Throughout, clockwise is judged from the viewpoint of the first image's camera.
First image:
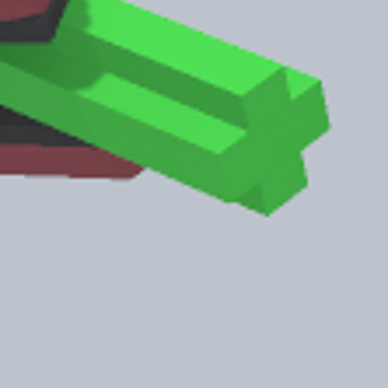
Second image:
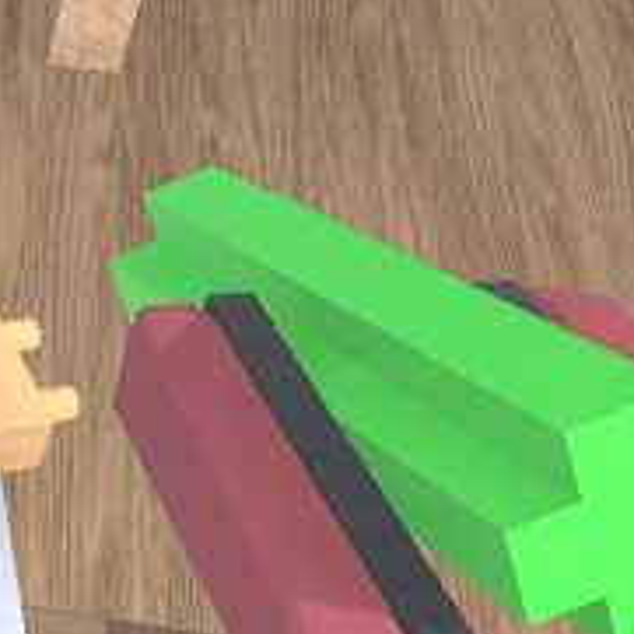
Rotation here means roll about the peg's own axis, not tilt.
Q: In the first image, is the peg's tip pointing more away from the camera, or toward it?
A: toward
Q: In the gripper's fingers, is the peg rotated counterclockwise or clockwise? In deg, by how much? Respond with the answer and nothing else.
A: clockwise, 21°
